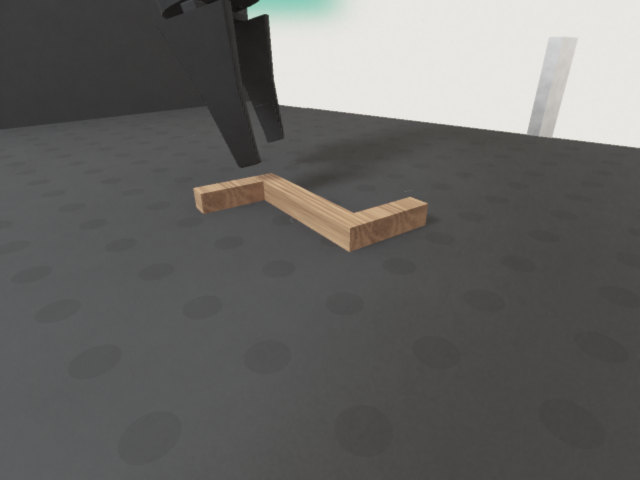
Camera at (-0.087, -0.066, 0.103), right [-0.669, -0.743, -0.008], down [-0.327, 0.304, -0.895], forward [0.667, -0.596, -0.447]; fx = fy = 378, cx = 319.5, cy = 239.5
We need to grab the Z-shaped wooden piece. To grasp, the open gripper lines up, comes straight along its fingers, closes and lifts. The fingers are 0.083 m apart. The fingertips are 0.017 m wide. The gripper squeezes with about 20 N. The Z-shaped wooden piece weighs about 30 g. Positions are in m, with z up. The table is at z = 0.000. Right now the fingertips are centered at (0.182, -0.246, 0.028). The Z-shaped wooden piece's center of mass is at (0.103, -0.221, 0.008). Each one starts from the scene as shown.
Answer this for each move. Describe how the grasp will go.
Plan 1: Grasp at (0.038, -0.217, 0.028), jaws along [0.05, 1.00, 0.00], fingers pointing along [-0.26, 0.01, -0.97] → The fingers miss it, and close on air.
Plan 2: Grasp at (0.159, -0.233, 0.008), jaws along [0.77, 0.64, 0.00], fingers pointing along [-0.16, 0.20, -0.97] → A finger catches its edge, and pushes it aside.
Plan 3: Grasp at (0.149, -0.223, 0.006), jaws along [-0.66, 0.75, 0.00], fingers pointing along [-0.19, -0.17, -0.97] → It's held firmly, and lifts cleanly.
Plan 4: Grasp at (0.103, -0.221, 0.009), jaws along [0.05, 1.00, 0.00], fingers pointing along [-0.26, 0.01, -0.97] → It's held firmly, and lifts cleanly.
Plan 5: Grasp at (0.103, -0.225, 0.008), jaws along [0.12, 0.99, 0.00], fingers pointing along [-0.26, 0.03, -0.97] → It's held firmly, and lifts cleanly.
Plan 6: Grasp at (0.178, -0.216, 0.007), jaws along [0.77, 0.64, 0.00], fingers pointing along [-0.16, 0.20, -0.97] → A finger catches its edge, and pushes it aside.
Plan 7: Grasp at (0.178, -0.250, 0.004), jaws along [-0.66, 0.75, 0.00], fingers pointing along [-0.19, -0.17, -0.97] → A finger hits the Z-shaped wooden piece on the way in.
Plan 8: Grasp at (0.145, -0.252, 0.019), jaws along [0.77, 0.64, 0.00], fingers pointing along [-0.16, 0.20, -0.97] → The fingers miss it, and close on air.
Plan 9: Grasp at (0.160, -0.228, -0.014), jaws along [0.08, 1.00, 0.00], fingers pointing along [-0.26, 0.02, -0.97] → A finger hits the Z-shaped wooden piece on the way in.
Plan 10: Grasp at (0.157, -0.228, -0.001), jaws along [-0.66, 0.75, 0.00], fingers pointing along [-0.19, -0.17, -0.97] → A finger hits the table on the way in.
